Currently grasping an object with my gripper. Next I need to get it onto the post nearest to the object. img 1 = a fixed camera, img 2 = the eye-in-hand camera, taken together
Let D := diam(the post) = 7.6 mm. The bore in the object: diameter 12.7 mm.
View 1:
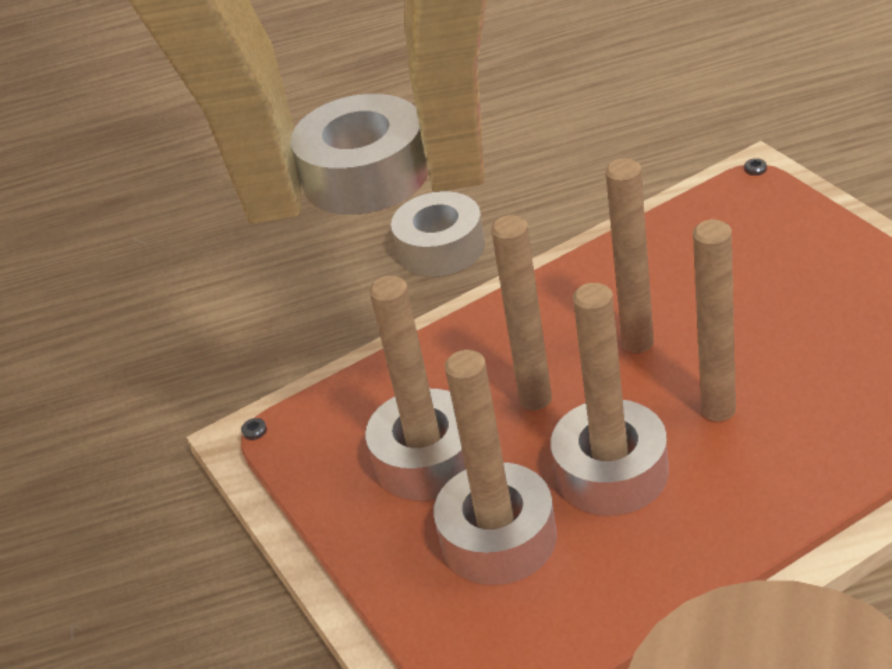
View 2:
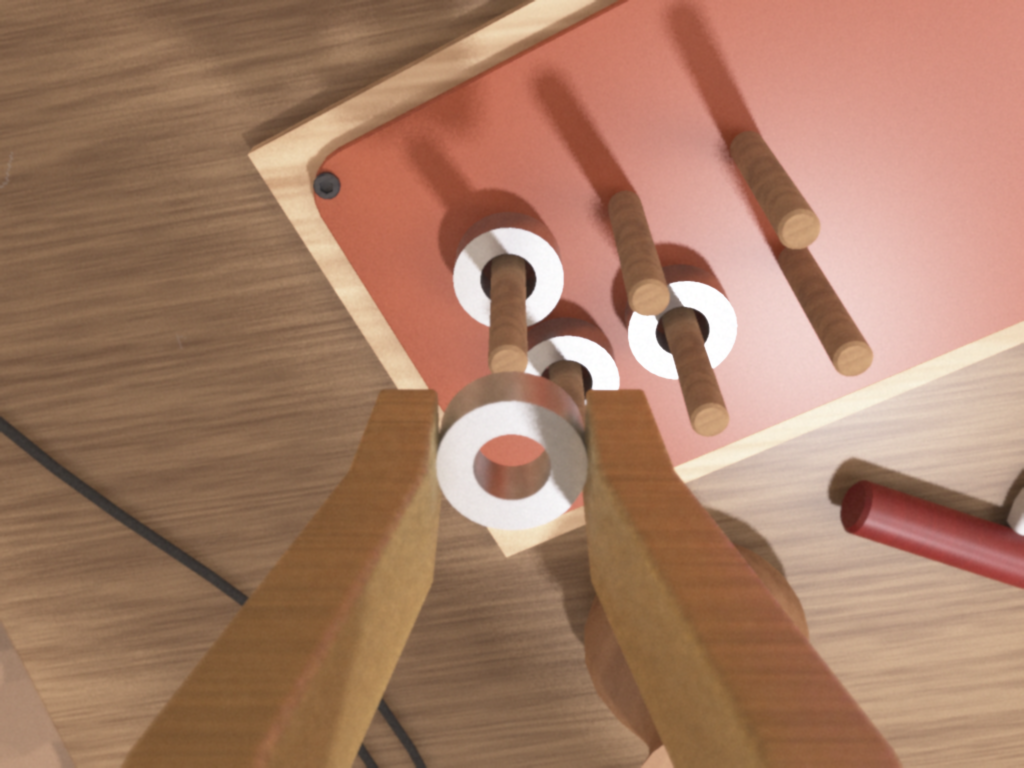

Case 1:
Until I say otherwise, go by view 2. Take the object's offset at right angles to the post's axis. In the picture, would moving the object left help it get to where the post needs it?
Yes
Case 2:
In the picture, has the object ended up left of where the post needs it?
No
